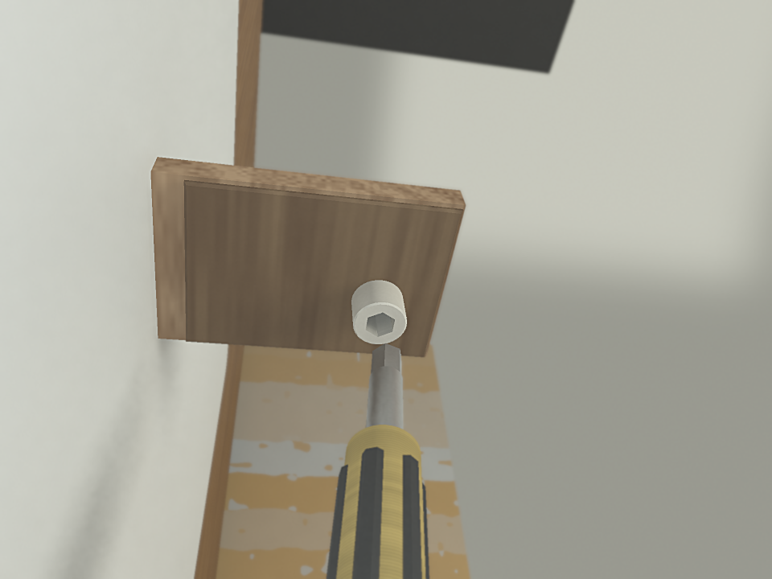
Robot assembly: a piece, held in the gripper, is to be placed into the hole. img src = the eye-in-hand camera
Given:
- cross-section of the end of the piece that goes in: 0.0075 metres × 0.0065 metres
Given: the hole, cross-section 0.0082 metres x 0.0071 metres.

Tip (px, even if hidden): (387, 355)
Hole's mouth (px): (380, 324)
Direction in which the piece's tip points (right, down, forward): [0.02, -0.46, 0.89]
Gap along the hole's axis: 15.4 mm
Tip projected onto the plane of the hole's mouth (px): (381, 315)
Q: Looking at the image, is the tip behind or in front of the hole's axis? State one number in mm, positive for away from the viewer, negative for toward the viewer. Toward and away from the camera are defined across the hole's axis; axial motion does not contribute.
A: -3.0
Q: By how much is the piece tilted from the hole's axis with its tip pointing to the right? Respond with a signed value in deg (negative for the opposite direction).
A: 5
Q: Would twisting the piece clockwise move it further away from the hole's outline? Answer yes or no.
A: No
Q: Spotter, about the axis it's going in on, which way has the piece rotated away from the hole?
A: Counterclockwise
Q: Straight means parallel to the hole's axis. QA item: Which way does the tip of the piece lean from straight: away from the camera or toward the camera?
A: The tip leans 9° away from the camera.
